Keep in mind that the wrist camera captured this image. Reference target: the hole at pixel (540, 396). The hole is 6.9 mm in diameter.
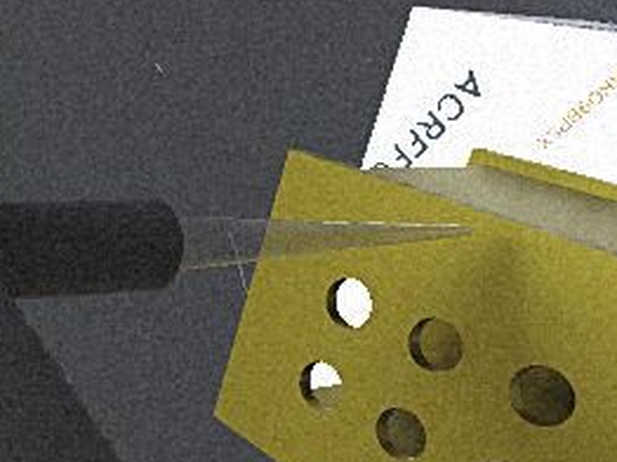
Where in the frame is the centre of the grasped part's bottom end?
[467, 230]

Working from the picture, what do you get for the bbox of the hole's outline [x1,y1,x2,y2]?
[508, 365, 575, 426]

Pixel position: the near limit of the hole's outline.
[575, 394]

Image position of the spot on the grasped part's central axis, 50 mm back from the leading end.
[69, 248]

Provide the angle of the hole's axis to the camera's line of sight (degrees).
31°

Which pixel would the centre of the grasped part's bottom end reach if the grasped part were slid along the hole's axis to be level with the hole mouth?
[504, 228]

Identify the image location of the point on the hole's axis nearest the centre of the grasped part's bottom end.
[503, 402]

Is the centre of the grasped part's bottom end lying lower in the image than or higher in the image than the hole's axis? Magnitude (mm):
Higher, 19.1 mm

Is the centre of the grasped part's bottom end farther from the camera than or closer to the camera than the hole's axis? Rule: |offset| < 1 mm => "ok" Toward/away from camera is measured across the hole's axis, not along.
ok

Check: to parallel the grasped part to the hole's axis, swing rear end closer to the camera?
Yes

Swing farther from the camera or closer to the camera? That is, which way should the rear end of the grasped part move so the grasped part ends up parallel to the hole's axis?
Closer

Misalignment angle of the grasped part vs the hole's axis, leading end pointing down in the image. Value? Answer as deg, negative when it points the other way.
+2

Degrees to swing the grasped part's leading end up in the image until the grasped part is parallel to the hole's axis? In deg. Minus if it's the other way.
+2
